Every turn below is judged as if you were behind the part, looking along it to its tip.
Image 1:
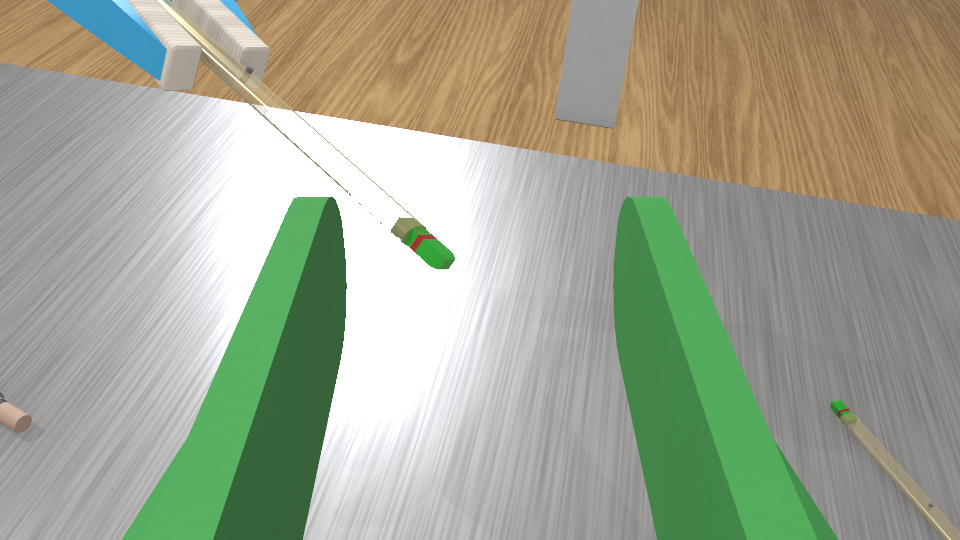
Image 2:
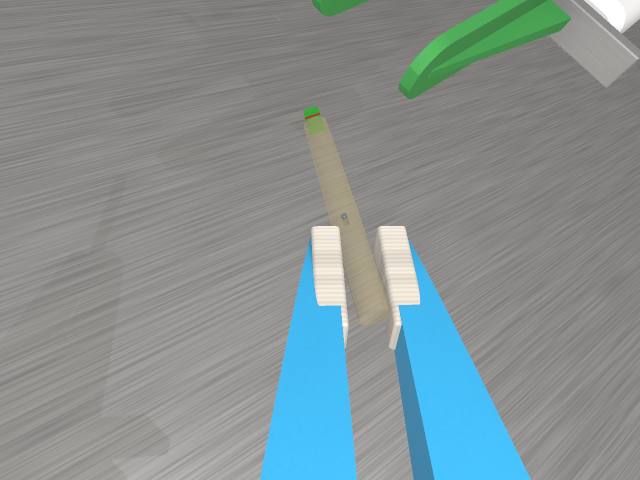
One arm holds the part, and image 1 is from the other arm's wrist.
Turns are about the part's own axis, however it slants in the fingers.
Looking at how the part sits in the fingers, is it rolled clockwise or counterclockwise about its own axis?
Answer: Counterclockwise
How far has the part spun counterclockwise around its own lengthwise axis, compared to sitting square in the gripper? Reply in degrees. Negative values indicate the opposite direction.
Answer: 17
